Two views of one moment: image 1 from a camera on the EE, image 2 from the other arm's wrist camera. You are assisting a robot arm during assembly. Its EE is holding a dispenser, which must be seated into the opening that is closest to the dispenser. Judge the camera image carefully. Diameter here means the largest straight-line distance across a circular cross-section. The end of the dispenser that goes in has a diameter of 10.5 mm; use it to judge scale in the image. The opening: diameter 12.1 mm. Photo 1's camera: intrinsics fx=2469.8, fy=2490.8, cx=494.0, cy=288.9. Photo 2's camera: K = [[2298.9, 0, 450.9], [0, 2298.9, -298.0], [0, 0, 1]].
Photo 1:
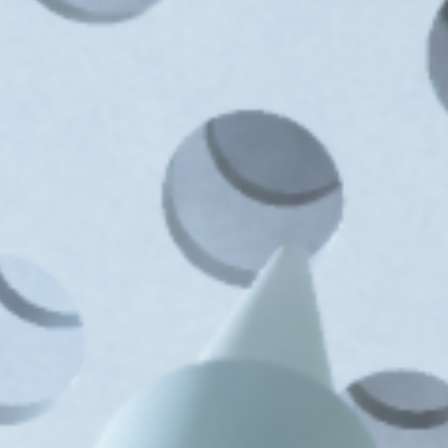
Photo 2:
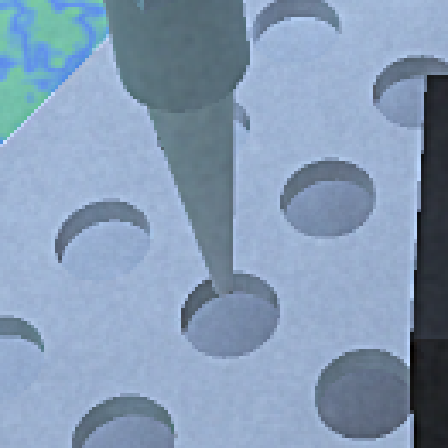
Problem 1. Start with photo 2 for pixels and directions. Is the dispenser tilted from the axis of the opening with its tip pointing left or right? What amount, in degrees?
0°
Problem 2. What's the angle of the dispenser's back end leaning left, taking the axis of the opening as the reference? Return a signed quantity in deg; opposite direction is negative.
0
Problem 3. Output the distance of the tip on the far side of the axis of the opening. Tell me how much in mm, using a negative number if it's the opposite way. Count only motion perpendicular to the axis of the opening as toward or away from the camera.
-4
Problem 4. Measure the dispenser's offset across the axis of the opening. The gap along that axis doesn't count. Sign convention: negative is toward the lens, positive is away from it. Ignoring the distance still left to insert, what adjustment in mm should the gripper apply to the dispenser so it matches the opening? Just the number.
4
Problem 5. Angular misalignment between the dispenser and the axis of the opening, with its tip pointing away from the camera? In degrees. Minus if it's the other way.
2
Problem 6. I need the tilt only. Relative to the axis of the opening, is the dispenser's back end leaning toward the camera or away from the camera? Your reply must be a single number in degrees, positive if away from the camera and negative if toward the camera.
-2
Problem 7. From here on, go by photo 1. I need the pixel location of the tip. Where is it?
(291, 259)
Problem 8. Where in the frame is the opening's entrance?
(252, 200)
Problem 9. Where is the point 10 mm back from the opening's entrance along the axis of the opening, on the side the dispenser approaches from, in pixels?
(236, 237)
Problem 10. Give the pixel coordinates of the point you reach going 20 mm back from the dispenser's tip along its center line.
(270, 354)
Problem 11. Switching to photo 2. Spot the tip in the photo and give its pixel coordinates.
(223, 287)
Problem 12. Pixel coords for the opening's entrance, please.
(230, 314)
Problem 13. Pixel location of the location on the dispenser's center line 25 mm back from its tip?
(201, 160)
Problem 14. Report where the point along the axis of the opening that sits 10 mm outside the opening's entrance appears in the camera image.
(221, 266)
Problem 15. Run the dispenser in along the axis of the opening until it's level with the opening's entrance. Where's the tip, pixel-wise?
(233, 340)
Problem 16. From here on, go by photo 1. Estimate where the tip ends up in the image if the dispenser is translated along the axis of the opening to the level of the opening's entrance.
(306, 216)
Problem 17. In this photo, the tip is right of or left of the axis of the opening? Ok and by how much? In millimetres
4 mm right
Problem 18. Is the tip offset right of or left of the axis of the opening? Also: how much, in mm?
4 mm right
